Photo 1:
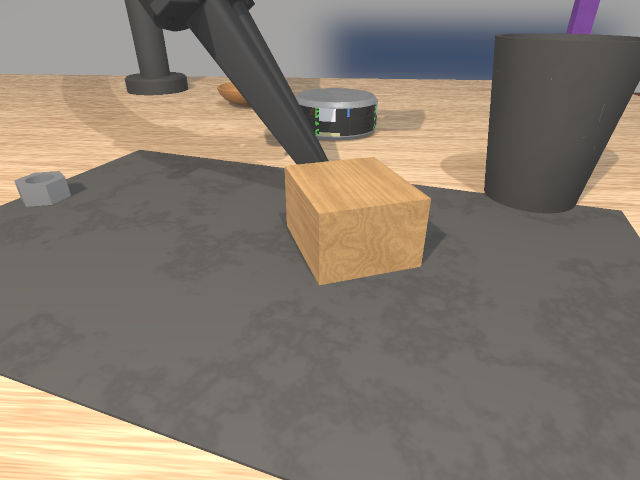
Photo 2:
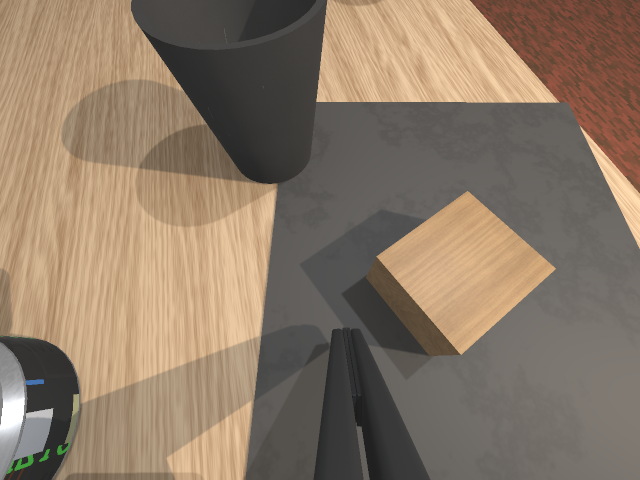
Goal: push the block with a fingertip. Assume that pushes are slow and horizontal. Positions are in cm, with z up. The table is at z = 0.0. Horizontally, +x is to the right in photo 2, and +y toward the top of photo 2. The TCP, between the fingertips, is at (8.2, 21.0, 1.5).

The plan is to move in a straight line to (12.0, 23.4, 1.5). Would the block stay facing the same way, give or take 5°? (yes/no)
yes
